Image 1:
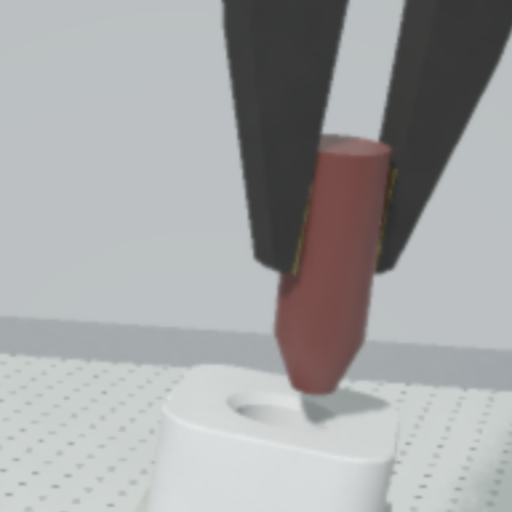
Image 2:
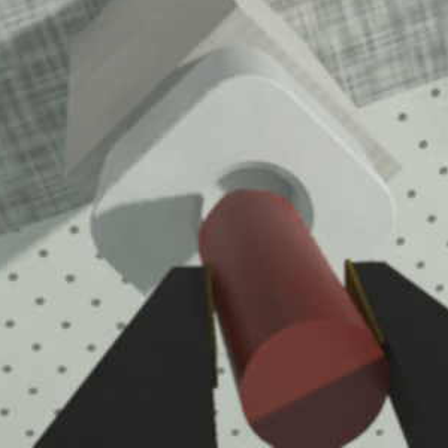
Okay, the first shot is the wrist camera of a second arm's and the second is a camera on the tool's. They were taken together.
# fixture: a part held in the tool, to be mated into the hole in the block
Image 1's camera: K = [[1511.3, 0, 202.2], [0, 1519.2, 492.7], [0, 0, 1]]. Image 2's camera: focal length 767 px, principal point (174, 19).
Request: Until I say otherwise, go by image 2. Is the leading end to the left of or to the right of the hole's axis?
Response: left

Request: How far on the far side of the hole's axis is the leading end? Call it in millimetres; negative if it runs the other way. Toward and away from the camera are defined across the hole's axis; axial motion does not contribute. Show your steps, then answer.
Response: Image 2: leading end at (239, 212), hole at (252, 218)
Image 1: leading end at (313, 386), hole at (282, 410)
Let g be the gap along the axis, d the offset away from image 2's camera, and s the offset to the right in image 2
s ≈ -2.1 mm
In image 2 it looks -1.4 mm out along the axis: 0.45 g + 0.89 d + 0.01 s = -1.4
In image 1 it looks 5.5 mm out along the axis: 0.96 g + 0.17 d - 0.23 s = 5.5
Solving: g = 6.0 mm, d = -4.6 mm
=> -4.6

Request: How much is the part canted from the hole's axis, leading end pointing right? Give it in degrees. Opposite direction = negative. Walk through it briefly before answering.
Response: Leading end at (239, 212)
30 mm back along its center line: (281, 309)
If it were straight, that would be at (257, 312)
The difference has a component of 24.3 px right
At about 7.45 px/mm, that's 24.3 / 7.45 = 3.3 mm
Its rear end leans asin(3.3 / 30) = 6° that way, so its leading end points left
=> -6
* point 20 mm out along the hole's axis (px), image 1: (301, 309)
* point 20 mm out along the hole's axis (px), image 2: (265, 276)
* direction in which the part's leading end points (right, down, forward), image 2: [-0.11, -0.19, 0.98]
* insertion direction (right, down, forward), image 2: [0.00, -0.20, 0.98]
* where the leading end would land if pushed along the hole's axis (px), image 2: (236, 197)
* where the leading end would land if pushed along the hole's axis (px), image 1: (307, 416)

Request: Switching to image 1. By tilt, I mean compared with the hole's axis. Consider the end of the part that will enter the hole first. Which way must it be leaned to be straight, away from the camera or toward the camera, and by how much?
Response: Toward the camera, 5°

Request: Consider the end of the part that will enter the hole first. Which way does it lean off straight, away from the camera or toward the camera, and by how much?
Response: Away from the camera, 5°
